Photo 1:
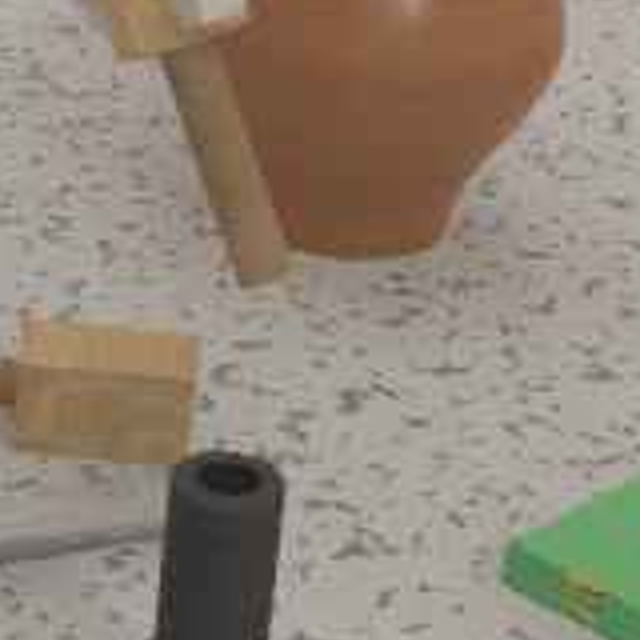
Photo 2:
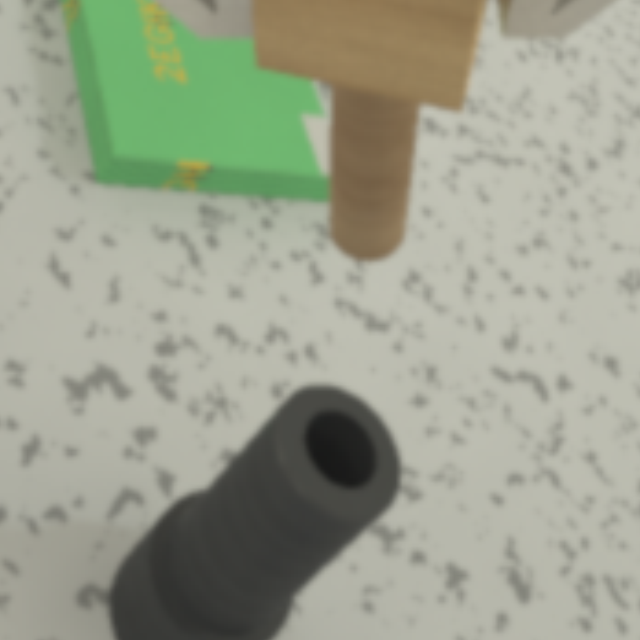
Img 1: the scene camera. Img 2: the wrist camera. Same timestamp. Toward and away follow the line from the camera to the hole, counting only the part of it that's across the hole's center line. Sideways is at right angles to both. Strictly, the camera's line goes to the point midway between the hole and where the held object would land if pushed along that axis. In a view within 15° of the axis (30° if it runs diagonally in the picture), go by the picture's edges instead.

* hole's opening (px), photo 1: (228,478)
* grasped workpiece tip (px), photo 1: (267,280)
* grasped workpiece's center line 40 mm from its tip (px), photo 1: (174,12)
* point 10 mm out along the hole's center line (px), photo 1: (234,415)
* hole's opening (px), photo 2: (341,448)
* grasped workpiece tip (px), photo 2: (367,226)
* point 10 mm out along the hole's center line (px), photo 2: (385,403)
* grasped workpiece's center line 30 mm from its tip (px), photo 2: (378,55)
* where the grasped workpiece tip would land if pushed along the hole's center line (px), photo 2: (262,352)
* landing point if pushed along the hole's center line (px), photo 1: (250,434)
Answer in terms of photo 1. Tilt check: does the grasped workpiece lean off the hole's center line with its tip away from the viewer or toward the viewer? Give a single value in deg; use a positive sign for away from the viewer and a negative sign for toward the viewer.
-18.1
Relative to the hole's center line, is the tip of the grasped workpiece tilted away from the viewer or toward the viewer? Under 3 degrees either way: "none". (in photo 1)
toward
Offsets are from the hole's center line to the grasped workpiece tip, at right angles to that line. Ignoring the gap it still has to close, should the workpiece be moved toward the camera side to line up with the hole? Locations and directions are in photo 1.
Yes
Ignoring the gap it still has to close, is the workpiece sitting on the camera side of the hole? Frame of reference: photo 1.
No
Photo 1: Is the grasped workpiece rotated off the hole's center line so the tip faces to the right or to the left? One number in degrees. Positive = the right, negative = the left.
+25.0
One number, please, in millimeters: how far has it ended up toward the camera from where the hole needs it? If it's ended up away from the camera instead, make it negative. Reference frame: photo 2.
-1.7 mm
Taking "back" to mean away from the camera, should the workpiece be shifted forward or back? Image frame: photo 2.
forward
